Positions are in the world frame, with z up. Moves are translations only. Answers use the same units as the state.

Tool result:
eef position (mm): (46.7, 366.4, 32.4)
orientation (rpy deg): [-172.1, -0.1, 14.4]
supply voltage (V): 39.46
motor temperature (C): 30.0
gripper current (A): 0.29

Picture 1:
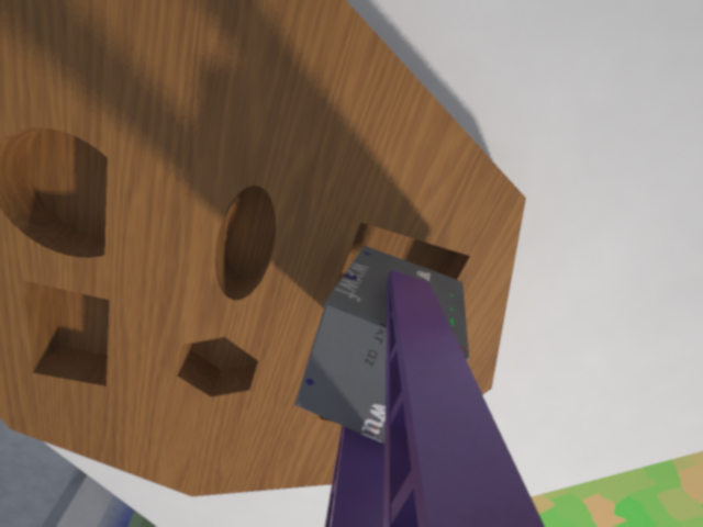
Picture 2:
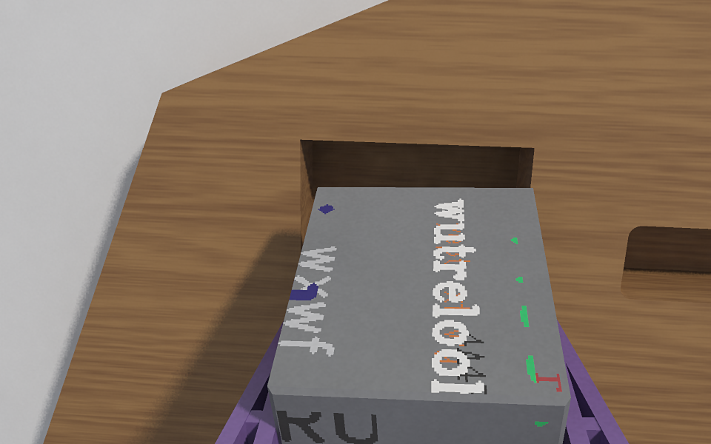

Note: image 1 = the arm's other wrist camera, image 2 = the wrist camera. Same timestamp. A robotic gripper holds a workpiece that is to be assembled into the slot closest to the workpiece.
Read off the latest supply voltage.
39.46 V

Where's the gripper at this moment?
(46.7, 366.4, 32.4)
